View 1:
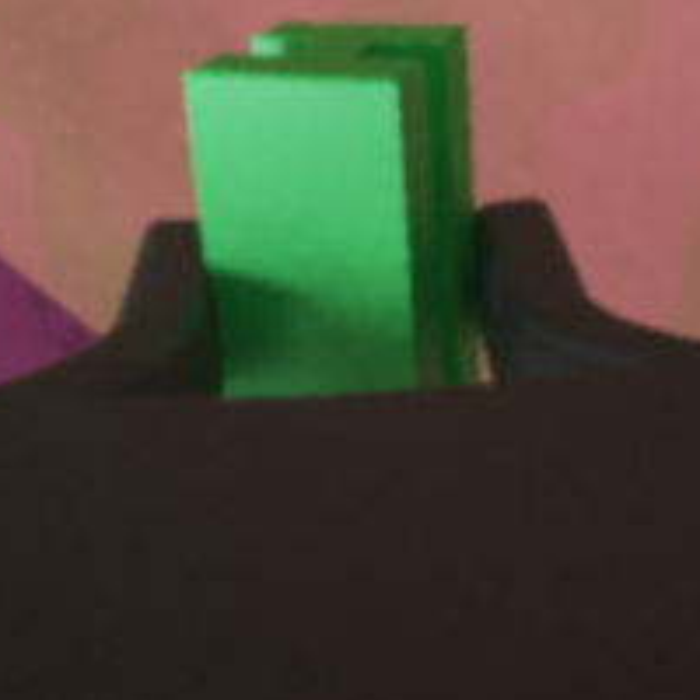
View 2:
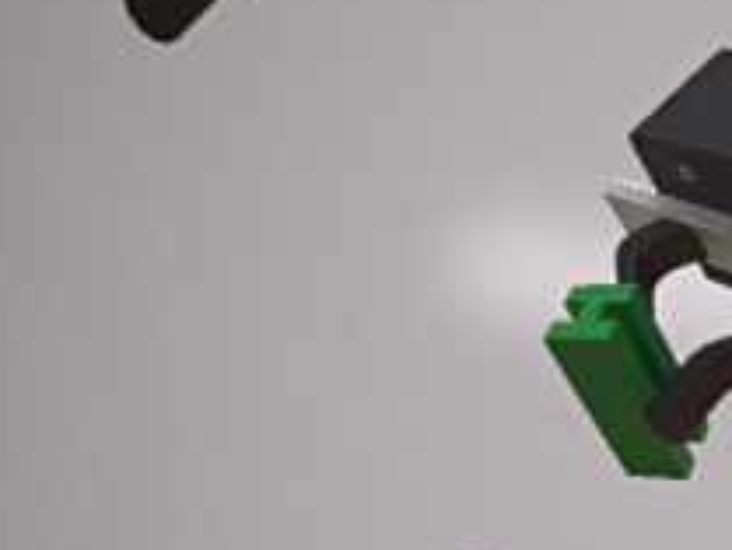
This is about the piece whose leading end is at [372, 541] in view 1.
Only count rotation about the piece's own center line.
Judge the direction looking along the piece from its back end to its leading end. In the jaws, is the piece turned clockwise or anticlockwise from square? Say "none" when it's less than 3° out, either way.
clockwise

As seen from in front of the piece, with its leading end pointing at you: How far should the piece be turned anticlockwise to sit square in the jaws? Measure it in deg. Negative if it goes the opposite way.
-24

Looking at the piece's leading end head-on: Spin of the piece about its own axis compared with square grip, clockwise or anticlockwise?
anticlockwise

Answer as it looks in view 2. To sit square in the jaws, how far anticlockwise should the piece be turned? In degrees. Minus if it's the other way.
-24
